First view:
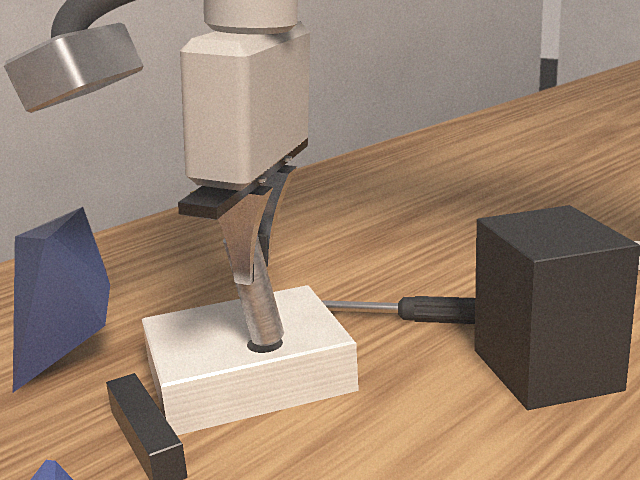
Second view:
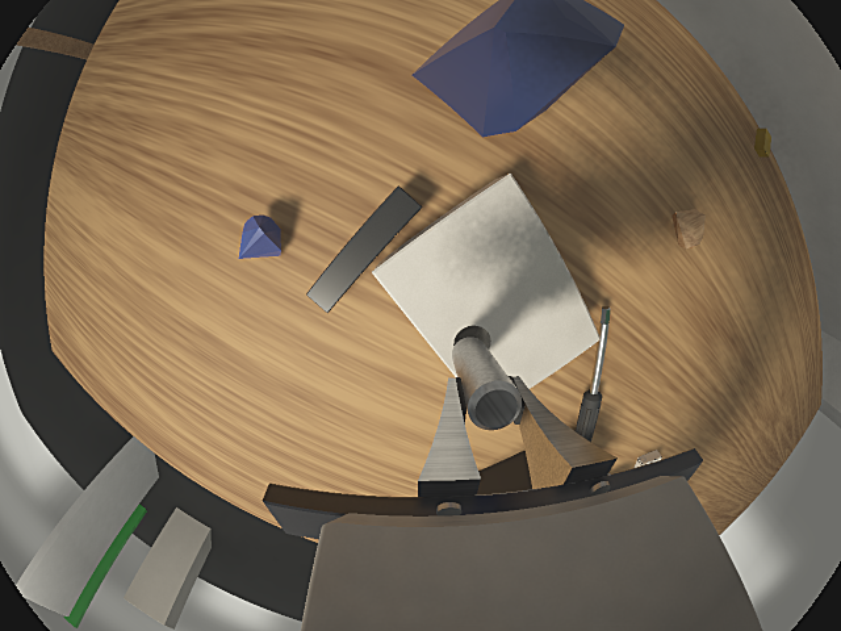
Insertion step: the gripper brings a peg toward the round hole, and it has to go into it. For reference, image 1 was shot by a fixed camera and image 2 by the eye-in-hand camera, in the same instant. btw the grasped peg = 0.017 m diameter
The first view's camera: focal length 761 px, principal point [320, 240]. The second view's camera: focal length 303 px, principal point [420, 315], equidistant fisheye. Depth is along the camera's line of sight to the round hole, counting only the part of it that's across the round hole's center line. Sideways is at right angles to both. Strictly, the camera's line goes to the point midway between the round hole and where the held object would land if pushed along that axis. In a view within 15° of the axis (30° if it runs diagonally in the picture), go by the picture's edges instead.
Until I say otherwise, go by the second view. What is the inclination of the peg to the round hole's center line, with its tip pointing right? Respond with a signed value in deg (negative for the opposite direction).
-3

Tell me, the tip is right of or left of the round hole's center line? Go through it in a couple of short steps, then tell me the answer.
Tip at [469, 353], round hole at [472, 343]
Gap along the axis ≈ 3.9 mm
Pushed straight in, it lands at [467, 349]
Its miss has a component of 6.5 px left
Scale that way ≈ 2.05 px/mm
Offset = 6.5 / 2.05 = 3.2 mm
=> left

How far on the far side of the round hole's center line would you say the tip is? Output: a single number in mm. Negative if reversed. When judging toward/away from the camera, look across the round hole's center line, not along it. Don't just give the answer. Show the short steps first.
The second view: tip at [469, 353], round hole at [472, 343]
The first view: tip at [269, 339], round hole at [264, 343]
Let g be the gap along the axis, d the offset away from the second view's camera, and s the offset to the right in the second view
s ≈ -3.2 mm
In the second view it looks 3.9 mm out along the axis: 0.45 g + 0.89 d + 0.02 s = 3.9
In the first view it looks 1.8 mm out along the axis: 0.88 g - 0.03 d + 0.48 s = 1.8
Solving: g = 3.9 mm, d = 2.5 mm
=> 2.5

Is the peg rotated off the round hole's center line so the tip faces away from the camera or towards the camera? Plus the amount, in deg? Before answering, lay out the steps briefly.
If it were straight, the peg would be seen about 28° from end-on
It's seen about 19° from end-on
Its back end leans 28 - 19 = 9° towards the camera, so its tip points away from the camera
=> away, 9°
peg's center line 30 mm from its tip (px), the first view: [254, 286]
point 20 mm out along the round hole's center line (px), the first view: [261, 309]
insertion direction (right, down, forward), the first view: [0.06, 0.93, 0.37]
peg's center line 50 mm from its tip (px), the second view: [490, 397]
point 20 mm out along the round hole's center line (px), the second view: [479, 362]
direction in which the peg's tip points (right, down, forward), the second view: [0.01, -0.16, 0.99]
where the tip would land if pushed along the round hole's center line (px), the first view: [269, 346]
